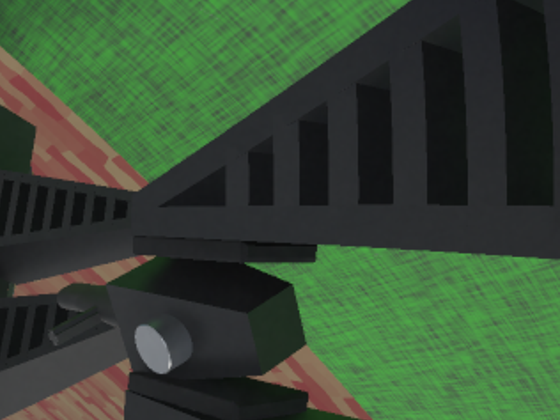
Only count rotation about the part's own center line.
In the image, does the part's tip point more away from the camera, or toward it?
away
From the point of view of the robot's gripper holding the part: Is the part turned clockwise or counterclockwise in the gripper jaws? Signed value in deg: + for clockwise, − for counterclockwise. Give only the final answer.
-23
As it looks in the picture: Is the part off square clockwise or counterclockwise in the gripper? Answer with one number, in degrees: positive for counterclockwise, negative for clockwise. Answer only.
23
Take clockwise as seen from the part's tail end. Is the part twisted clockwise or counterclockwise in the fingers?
counterclockwise
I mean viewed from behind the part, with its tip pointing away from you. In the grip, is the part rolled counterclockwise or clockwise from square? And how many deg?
counterclockwise, 23°
